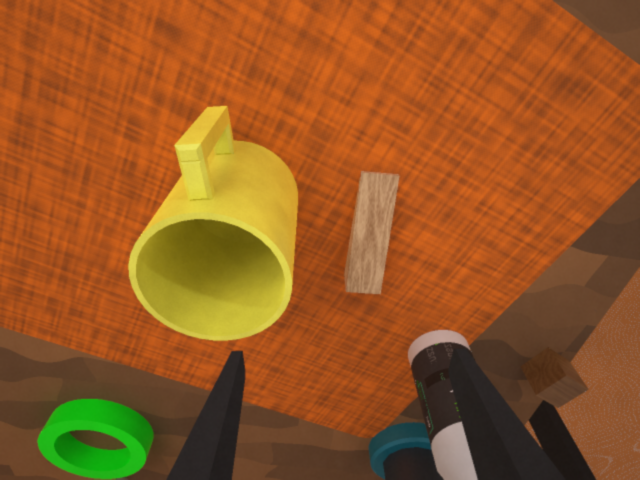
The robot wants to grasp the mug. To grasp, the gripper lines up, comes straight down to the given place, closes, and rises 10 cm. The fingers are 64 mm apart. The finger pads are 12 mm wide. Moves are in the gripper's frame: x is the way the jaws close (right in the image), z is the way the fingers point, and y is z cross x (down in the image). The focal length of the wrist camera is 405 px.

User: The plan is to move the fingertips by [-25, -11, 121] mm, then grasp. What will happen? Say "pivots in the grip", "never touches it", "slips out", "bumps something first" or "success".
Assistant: bumps something first

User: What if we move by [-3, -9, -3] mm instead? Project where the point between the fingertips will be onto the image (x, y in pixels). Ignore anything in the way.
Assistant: [338, 346]

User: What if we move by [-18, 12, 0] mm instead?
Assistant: [290, 386]

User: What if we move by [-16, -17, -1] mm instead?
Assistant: [295, 323]

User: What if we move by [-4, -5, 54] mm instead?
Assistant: [329, 249]

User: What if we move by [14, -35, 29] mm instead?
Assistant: [389, 214]

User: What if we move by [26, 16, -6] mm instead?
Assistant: [428, 410]

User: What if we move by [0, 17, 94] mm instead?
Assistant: [333, 243]
